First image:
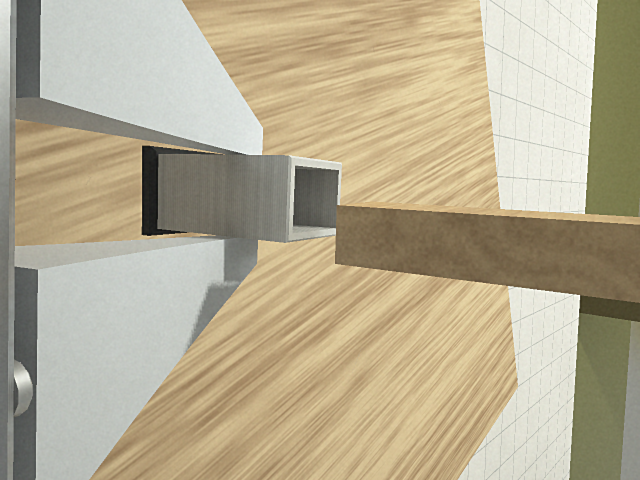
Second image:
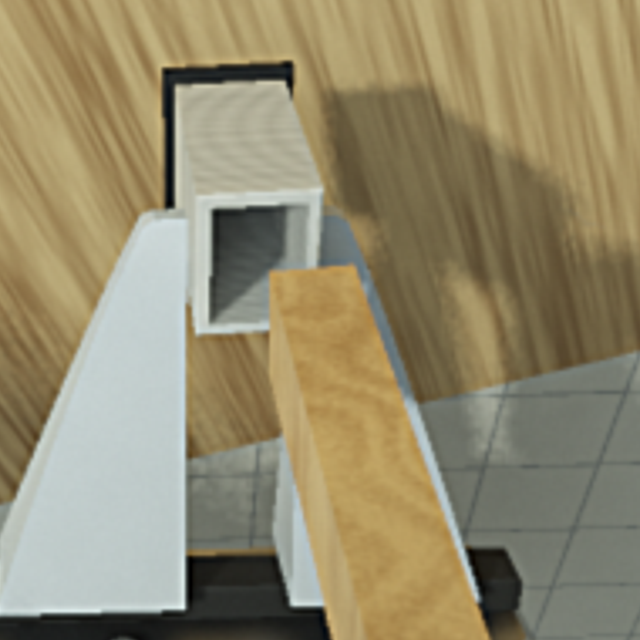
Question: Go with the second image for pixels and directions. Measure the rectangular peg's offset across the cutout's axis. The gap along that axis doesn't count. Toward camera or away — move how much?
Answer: 3.7 mm toward the camera.
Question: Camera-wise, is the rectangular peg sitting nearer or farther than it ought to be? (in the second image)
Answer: farther
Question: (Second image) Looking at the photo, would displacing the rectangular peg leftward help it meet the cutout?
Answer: Yes
